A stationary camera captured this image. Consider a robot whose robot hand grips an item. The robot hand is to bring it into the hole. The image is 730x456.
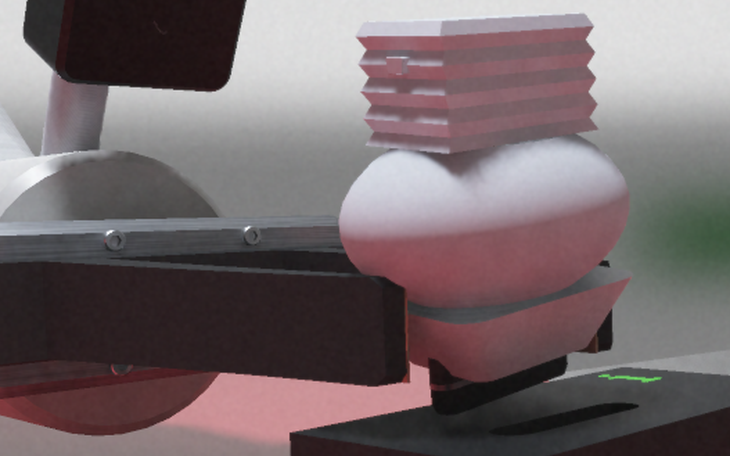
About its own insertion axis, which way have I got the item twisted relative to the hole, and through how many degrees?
Clockwise, through 4.0 degrees.
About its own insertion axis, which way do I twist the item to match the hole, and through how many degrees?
Counterclockwise, through 4.0 degrees.
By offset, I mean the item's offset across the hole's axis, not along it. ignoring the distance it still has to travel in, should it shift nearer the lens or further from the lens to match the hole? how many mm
nearer the lens, 11.4 mm
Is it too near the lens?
No
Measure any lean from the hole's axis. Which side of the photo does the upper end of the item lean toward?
The left.
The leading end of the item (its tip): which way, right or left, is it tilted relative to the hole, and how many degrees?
Right, 1.7°
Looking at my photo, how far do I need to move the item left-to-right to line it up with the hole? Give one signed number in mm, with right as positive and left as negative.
+11.3 mm
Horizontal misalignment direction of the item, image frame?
left
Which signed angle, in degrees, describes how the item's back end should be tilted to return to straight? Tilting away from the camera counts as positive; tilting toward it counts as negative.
+10.4°
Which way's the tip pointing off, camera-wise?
Away from the camera.
